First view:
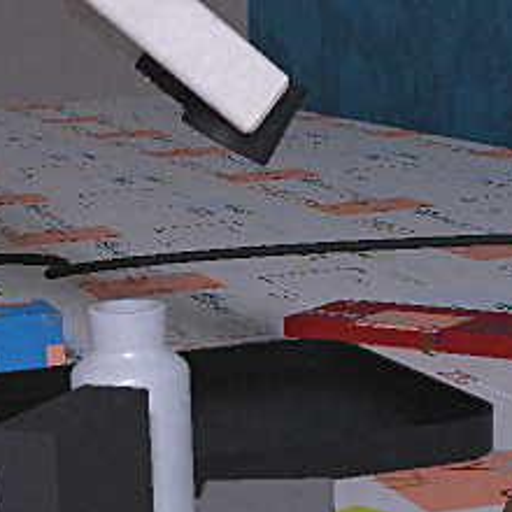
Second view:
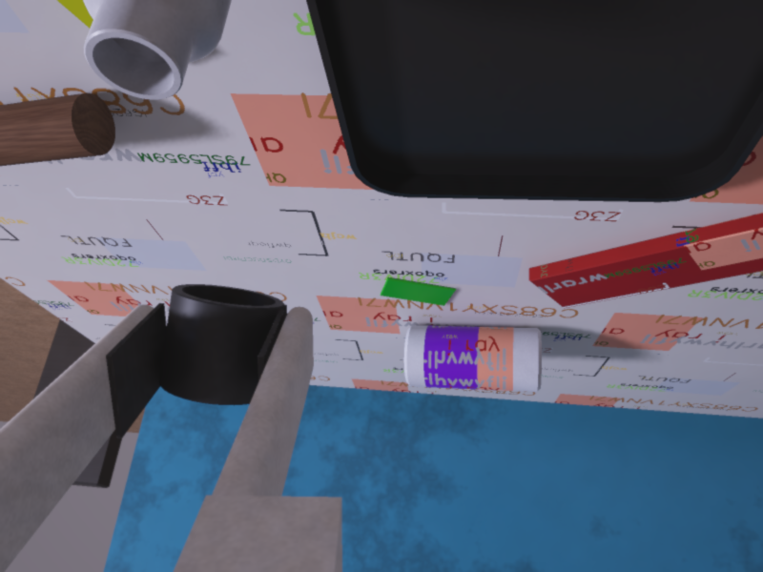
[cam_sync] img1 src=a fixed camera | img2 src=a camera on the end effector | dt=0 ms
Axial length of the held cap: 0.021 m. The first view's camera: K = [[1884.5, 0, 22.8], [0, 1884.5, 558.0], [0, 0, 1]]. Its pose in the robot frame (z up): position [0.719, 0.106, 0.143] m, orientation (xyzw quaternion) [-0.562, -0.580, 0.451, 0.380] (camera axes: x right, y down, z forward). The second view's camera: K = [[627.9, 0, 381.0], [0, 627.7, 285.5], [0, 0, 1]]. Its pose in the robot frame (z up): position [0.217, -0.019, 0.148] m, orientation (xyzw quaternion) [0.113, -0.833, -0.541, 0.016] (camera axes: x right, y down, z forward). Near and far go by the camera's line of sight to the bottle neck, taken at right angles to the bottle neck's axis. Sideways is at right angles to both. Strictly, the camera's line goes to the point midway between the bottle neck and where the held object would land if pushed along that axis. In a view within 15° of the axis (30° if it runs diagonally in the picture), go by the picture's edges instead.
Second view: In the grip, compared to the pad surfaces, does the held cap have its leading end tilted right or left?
Right
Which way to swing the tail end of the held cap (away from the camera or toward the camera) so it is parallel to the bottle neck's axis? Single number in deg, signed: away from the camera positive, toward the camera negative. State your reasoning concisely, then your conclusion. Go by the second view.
If it were straight, the held cap would be seen about 68° from end-on
It's seen about 100° from end-on
Its tail end leans 100 - 68 = 32° away from the camera, so its leading end points toward the camera
So: -32
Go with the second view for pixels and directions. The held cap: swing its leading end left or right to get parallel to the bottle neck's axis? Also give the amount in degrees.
Right, 7°
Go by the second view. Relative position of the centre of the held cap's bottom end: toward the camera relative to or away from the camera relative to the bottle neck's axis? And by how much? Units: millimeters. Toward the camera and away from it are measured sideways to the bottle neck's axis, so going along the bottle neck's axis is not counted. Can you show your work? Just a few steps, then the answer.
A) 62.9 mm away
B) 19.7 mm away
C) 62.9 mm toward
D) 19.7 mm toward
The second view: leading end at [229, 295], bottle neck at [133, 68]
The first view: leading end at [223, 142], bottle neck at [126, 306]
Let g be the gap along the axis, d the offset away from the second view's camera, and s the offset to the right in the second view
s ≈ 30.7 mm
In the second view it looks 37.8 mm out along the axis: 0.79 g + 0.61 d - 0.08 s = 37.8
In the first view it looks 26.5 mm across the axis (right is positive): 0.97 d + 0.24 s = 26.5
Solving: g = 35.7 mm, d = 19.7 mm
So: B
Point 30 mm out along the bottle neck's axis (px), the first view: [120, 183]
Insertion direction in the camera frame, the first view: [0.07, 0.95, 0.30]
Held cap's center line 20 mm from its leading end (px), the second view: [216, 380]
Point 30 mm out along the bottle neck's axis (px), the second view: [91, 191]
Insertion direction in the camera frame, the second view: [0.10, -0.91, 0.41]
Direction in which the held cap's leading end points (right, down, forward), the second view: [0.18, -0.98, -0.12]
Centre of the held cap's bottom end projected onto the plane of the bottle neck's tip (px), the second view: [258, 163]
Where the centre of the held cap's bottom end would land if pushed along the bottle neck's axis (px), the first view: [227, 282]
